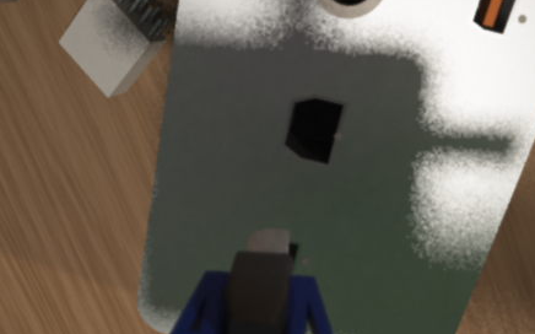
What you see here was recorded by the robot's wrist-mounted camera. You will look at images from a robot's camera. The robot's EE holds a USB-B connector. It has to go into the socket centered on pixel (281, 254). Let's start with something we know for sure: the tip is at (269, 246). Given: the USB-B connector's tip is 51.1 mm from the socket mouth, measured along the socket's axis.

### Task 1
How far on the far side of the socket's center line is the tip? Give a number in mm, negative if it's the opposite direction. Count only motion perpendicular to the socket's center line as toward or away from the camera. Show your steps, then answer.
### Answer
Tip at (269, 246), socket at (281, 254)
Gap along the axis ≈ 51.1 mm
Pushed straight in, it lands at (297, 156)
Its miss has a component of 99.1 px towards the camera
Scale that way ≈ 3.37 px/mm
Offset = 99.1 / 3.37 = 29.4 mm
Answer: -29.4
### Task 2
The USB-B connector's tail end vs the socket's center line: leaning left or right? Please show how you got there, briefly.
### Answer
Tip at (269, 246)
20 mm back along its center line: (258, 302)
If it were straight, that would be at (252, 302)
The difference has a component of 5.8 px right
At about 6.04 px/mm, that's 5.8 / 6.04 = 1.0 mm
Its tail end leans asin(1.0 / 20) = 3° that way, so its tip points left
Answer: Right
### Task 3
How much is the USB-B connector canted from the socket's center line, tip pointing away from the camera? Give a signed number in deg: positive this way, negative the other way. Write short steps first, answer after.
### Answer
Tip at (269, 246)
20 mm back along its center line: (258, 302)
If it were straight, that would be at (252, 302)
The difference has a component of 2.1 px towards the camera
At about 5.08 px/mm, that's 2.1 / 5.08 = 0.4 mm
Its tail end leans asin(0.4 / 20) = 1° that way, so its tip points away from the camera
Answer: 1
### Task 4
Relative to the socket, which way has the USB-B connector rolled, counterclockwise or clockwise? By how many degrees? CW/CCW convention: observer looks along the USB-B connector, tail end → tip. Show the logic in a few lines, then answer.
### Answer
Across its tip, its midline runs from (250, 245) to (288, 247)
Matched to the socket, that would run from (251, 242) to (288, 251)
So it's rolled about 11° counterclockwise
Answer: Counterclockwise, 11°
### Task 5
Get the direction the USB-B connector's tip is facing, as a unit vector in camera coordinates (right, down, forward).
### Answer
[0.08, -0.42, 0.91]
